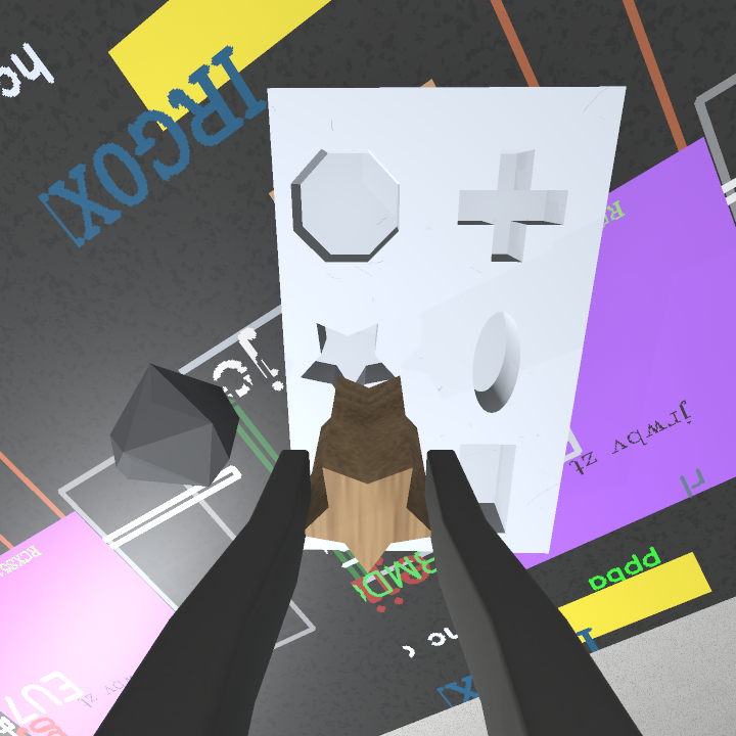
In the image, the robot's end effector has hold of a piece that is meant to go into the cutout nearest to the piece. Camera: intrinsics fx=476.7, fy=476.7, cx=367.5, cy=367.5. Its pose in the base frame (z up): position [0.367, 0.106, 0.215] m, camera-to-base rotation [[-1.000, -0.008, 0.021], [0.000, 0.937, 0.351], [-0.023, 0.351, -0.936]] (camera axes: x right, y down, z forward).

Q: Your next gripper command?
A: Move the piece 10.0 mm left and 9.4 mm closer to the camera. Then slide it straight in.

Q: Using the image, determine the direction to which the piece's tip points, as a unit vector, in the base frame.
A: [0.01, -0.03, -1.00]

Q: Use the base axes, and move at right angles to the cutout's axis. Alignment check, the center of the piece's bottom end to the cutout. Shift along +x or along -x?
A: +x

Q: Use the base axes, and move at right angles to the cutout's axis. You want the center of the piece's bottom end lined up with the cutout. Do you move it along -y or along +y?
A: -y

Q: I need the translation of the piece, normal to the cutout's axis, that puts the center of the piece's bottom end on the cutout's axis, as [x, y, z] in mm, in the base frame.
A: [8.9, -10.5, 0.0]
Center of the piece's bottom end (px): (369, 413)
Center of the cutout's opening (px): (348, 363)
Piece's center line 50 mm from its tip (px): (367, 502)
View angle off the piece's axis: 28 deg
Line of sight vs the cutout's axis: 20 deg
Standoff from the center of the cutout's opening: 23.9 mm
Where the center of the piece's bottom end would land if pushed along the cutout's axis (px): (370, 387)
